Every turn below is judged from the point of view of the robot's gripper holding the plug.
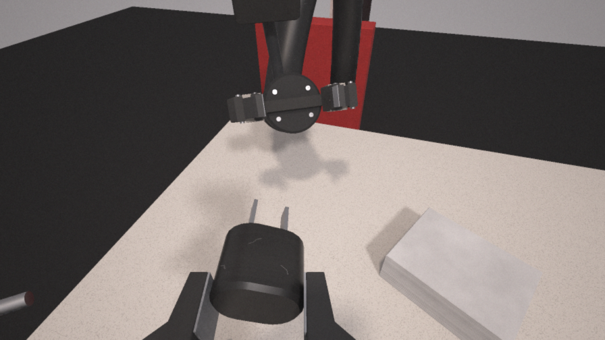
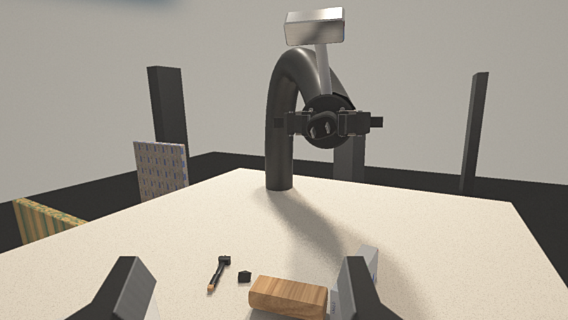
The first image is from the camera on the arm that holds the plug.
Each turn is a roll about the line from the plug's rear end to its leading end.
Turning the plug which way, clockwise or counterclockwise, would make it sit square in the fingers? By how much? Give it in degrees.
18° counterclockwise
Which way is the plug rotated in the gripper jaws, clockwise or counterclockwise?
Clockwise
